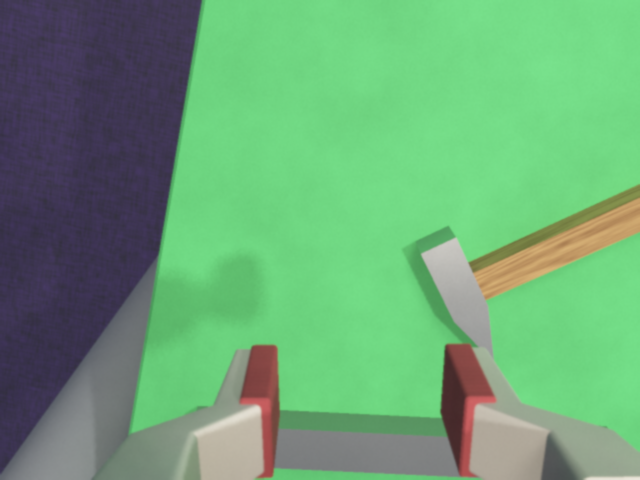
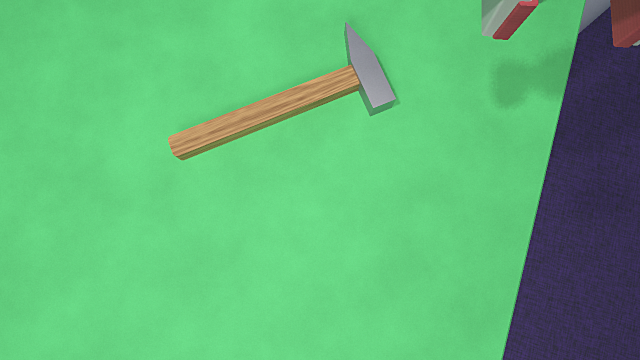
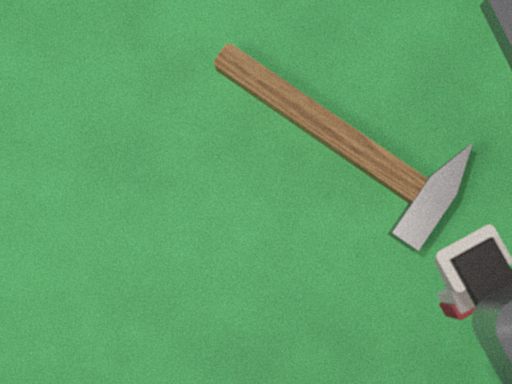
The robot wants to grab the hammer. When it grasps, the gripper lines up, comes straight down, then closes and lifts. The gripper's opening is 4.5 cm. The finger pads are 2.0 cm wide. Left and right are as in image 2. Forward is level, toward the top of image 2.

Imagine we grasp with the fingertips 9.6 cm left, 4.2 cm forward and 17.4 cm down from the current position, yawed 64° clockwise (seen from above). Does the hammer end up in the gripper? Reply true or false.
true
